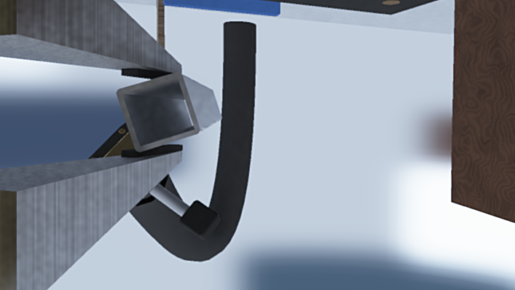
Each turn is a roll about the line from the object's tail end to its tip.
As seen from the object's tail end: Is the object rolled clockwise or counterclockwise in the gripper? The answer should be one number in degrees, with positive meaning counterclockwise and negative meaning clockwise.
17.5

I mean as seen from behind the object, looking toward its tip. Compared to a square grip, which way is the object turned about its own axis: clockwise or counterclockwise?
Counterclockwise

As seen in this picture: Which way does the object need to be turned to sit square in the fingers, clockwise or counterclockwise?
Clockwise
